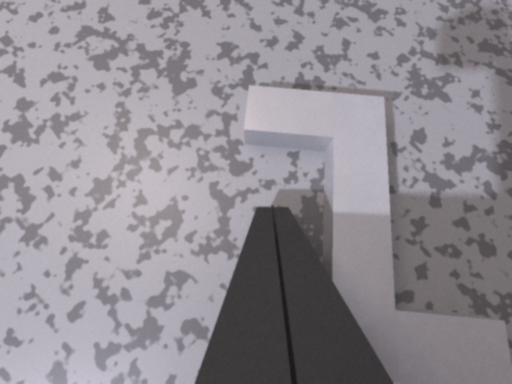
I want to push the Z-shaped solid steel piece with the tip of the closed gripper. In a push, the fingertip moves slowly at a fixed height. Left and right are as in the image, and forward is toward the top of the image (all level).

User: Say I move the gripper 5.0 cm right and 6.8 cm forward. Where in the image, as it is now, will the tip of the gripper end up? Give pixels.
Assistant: [352, 107]

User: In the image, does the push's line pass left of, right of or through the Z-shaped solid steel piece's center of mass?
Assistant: Left of it

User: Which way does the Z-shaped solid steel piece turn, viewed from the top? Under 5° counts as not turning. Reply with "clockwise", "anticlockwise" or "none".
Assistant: clockwise
